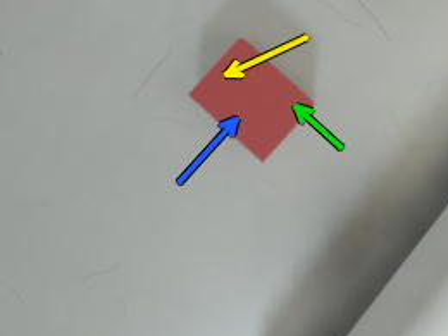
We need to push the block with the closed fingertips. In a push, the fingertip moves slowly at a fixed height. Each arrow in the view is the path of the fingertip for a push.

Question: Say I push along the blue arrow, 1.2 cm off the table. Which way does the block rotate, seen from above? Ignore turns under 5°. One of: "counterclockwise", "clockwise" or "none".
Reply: none
